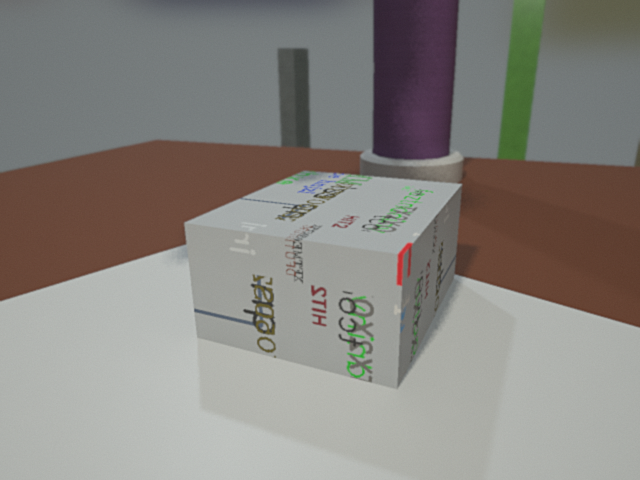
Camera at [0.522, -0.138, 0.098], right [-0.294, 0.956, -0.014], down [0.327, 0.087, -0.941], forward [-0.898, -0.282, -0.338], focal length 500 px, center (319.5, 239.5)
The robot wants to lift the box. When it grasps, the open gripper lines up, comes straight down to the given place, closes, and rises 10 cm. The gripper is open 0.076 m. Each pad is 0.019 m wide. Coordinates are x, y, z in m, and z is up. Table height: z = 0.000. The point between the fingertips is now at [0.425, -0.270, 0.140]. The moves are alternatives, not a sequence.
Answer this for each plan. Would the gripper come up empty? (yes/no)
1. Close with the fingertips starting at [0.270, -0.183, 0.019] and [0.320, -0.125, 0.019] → yes
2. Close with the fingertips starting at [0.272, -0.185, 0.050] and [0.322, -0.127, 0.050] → yes
